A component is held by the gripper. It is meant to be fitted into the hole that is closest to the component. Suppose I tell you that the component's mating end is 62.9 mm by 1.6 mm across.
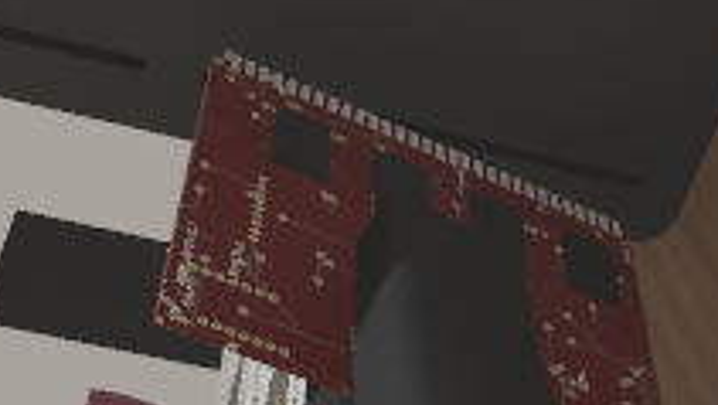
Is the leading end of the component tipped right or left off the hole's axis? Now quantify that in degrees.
0°

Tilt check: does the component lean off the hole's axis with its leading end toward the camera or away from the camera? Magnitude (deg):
0°

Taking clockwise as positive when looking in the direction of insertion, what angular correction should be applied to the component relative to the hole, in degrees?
-12°

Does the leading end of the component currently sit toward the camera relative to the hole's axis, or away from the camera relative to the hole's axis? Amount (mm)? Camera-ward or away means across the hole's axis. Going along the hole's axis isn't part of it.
0.0 mm

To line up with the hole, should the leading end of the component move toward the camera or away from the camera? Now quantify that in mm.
0.0 mm

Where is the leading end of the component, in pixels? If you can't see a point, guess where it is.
x=427, y=143

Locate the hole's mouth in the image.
x=428, y=132

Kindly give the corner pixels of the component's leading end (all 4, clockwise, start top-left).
x=224, y=48, x=620, y=222, x=614, y=230, x=219, y=57

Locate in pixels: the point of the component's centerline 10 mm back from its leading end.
x=428, y=183

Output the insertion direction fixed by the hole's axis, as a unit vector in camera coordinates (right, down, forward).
[-0.03, -0.56, 0.83]

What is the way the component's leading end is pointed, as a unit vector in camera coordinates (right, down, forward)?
[-0.03, -0.56, 0.83]

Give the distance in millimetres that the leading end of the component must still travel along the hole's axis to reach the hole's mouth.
2.8 mm

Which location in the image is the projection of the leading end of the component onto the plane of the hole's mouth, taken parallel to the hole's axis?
x=427, y=132

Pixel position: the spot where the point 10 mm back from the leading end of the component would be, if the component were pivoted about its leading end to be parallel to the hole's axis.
x=428, y=183
